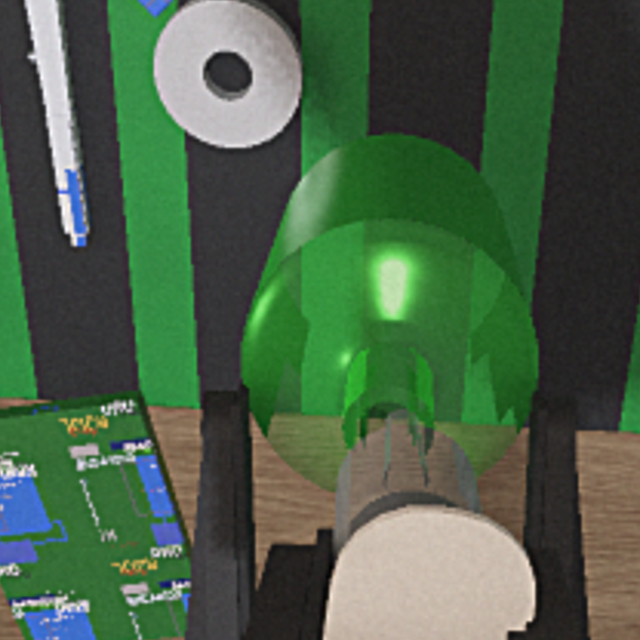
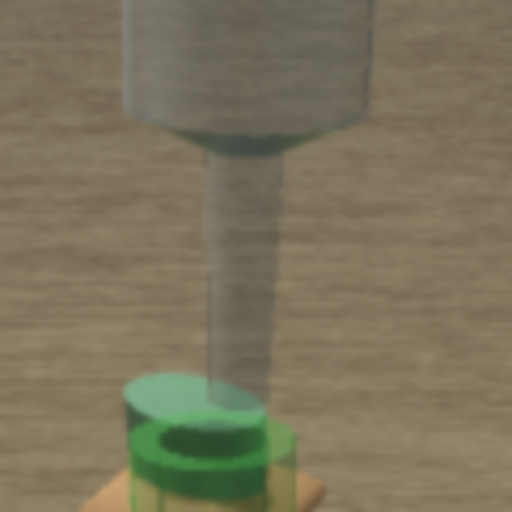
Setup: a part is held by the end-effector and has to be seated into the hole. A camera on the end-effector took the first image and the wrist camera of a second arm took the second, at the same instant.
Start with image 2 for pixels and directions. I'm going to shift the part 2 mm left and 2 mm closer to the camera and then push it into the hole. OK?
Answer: Yes. It's already straight, so go ahead.
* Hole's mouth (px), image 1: (388, 430)
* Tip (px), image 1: (402, 424)
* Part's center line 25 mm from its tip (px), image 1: (407, 496)
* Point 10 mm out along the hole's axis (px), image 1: (387, 455)
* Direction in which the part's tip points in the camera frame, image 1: [-0.06, -0.46, 0.89]
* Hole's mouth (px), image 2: (212, 439)
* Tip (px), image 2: (237, 401)
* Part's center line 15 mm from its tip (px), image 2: (243, 214)
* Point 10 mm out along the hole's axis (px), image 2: (212, 317)
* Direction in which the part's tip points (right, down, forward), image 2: [-0.02, 0.87, 0.49]
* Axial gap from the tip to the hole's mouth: 3 mm
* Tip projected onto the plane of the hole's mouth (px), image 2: (237, 431)
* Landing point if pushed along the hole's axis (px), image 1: (402, 418)

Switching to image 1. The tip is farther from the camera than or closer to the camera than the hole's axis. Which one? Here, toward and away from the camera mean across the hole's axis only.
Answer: Closer

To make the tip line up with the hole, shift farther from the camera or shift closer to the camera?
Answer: Farther
